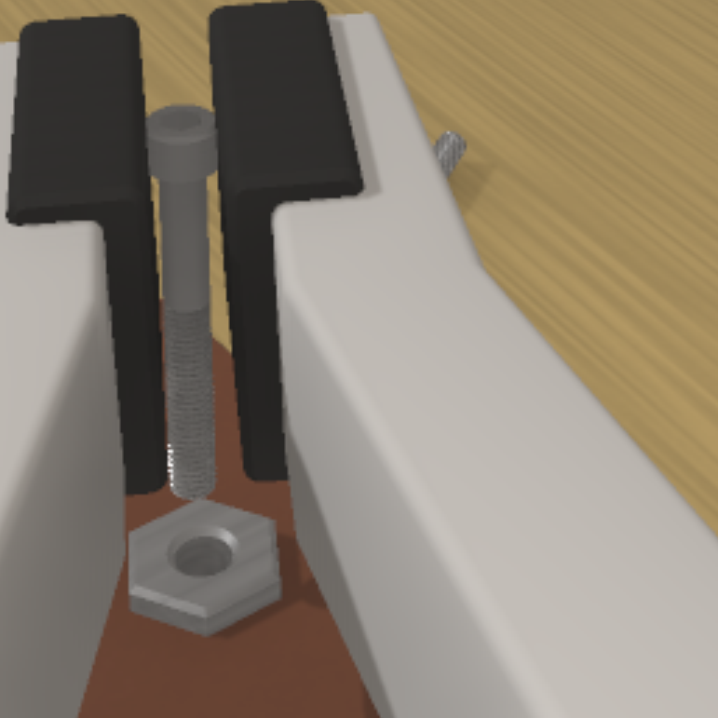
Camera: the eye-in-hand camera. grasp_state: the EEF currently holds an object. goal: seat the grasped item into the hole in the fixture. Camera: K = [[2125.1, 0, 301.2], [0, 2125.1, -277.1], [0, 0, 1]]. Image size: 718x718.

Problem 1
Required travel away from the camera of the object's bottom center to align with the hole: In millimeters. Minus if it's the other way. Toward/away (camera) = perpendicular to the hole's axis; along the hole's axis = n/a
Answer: 0.7

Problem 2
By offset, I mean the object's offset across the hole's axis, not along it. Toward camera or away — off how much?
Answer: 0.7 mm toward the camera.

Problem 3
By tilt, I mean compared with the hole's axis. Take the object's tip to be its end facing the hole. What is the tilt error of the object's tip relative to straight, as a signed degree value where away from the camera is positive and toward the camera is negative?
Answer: -2°

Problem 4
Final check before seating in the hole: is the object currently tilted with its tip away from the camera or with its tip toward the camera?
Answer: It is tilted with its tip 2° toward the camera.

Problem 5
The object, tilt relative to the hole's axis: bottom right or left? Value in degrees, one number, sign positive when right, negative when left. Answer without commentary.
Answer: -2

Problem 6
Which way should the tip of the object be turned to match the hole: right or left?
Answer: Right
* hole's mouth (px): x=203, y=550
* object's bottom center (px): x=192, y=485
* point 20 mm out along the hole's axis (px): x=183, y=285
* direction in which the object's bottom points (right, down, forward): [0.01, 0.95, 0.30]
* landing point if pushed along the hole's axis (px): x=198, y=559
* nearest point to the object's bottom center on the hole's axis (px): x=197, y=477
